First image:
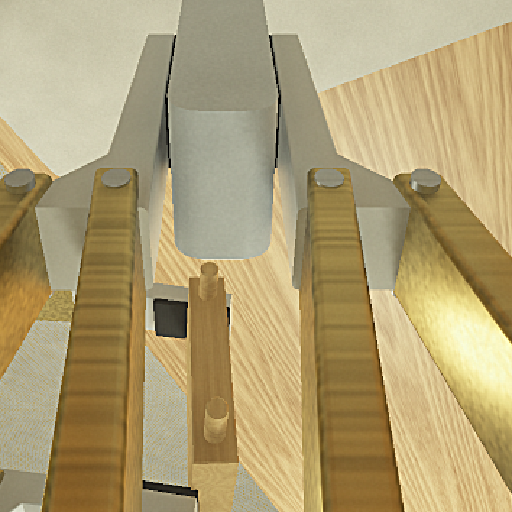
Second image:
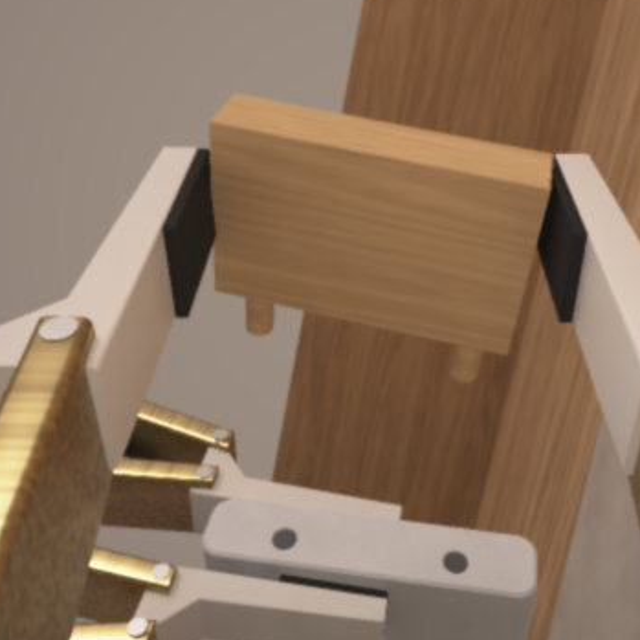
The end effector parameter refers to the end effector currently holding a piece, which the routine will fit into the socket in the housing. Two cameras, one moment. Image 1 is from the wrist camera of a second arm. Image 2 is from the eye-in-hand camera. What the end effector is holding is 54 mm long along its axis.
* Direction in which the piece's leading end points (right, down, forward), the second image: [-0.10, 0.81, 0.58]
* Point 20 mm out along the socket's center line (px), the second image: [369, 499]

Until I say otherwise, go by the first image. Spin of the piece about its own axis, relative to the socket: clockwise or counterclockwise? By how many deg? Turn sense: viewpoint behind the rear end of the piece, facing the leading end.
Clockwise, 4 deg

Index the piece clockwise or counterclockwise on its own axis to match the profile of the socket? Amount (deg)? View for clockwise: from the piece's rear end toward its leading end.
Counterclockwise, 4 deg
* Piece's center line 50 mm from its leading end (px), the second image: [381, 154]
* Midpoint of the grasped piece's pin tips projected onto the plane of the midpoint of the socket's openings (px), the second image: [359, 551]

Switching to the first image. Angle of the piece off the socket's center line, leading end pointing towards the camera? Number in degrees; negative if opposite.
5

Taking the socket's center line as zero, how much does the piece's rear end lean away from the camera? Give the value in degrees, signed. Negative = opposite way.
5
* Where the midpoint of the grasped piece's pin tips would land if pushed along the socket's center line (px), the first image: [211, 135]
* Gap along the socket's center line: 68.6 mm

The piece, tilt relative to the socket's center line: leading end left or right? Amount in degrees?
Right, 3 deg

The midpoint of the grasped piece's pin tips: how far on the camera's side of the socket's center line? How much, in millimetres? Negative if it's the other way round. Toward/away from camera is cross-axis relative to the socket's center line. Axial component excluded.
2.5

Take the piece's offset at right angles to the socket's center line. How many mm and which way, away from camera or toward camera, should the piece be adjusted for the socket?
2.5 mm away from the camera.
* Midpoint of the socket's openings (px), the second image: [369, 550]
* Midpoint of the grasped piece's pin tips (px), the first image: [213, 330]

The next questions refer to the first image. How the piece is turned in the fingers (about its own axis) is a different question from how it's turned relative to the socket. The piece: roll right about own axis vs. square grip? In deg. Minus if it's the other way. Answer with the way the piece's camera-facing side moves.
12
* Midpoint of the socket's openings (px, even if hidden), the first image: [214, 129]
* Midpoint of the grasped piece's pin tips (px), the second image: [359, 351]
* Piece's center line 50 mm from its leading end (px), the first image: [205, 421]
